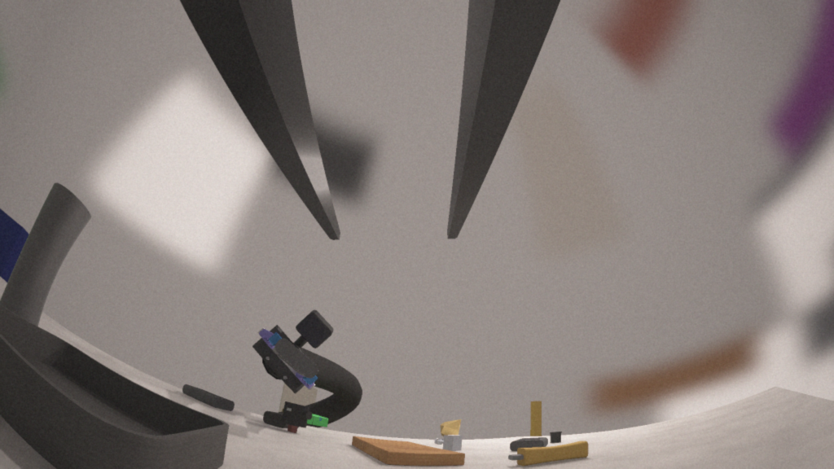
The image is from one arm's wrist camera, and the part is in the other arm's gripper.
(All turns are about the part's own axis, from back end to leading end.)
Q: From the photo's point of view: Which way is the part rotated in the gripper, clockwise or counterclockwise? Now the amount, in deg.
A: Counterclockwise, 7°

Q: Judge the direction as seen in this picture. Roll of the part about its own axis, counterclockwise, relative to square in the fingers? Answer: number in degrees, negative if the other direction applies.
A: 7

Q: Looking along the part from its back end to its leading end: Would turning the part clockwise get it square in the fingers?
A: No
